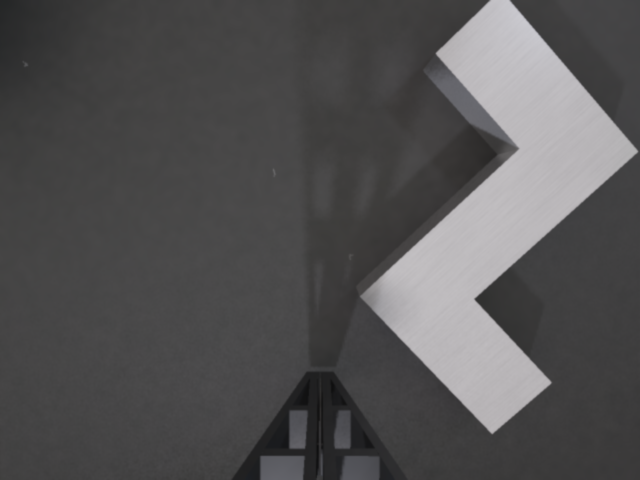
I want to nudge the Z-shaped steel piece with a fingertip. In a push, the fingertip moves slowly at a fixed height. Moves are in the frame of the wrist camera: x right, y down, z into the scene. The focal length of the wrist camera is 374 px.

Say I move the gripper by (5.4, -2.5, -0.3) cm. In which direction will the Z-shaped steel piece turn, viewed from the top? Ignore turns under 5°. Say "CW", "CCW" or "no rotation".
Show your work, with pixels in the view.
The push goes from (320, 382) to (463, 318).
In the view, it goes mostly right.
The center of mass is at (486, 224).
The push's line passes below the center of mass.
Pushing right, below the center of mass, turns it counterclockwise.
Answer: CCW

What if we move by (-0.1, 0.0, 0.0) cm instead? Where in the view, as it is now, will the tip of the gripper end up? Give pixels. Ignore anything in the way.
(316, 382)

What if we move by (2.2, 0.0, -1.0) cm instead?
(382, 393)
